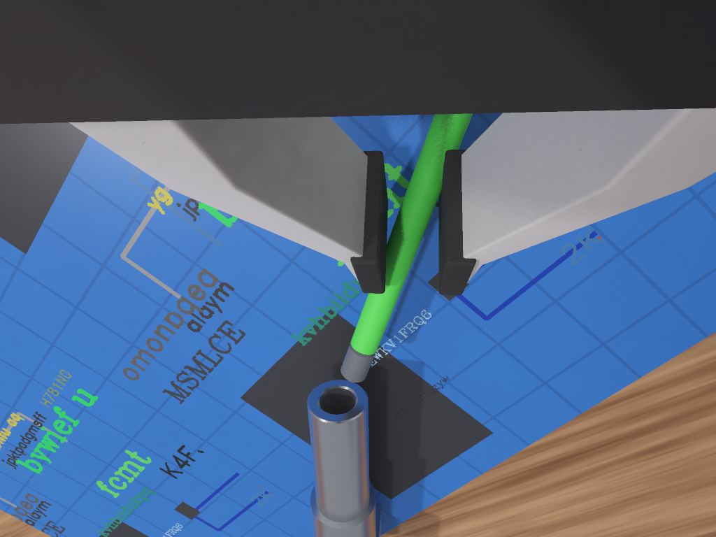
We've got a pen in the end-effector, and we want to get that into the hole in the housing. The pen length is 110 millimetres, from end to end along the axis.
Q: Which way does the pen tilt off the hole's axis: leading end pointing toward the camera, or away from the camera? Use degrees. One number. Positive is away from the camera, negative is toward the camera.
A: 1
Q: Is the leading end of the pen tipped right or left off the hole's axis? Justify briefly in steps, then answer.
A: Leading end at [352, 375]
50 mm back along its center line: [412, 218]
If it were straight, that would be at [346, 209]
The difference has a component of 65.9 px right
At about 4.22 px/mm, that's 65.9 / 4.22 = 15.6 mm
Its back end leans asin(15.6 / 50) = 18° that way, so its leading end points left
Final answer: left
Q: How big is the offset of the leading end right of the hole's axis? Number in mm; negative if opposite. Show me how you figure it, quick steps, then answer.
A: Leading end at [352, 375], hole at [337, 399]
Gap along the axis ≈ 7.5 mm
Pushed straight in, it lands at [352, 395]
Its miss has a component of 15.5 px right
Scale that way ≈ 3.44 px/mm
Offset = 15.5 / 3.44 = 4.5 mm
Final answer: 4.5
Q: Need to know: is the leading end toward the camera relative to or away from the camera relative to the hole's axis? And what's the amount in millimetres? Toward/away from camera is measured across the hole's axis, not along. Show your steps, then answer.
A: Leading end at [352, 375], hole at [337, 399]
Gap along the axis ≈ 7.5 mm
Pushed straight in, it lands at [352, 395]
Its miss has a component of 3.3 px away from the camera
Scale that way ≈ 2.43 px/mm
Offset = 3.3 / 2.43 = 1.4 mm
Final answer: away, 1.4 mm
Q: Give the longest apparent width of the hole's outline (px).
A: 37 px
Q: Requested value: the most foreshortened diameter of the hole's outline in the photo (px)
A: 26 px
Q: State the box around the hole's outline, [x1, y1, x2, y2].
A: [319, 386, 356, 413]
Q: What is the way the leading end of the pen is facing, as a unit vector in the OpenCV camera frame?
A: [-0.29, 0.85, 0.45]
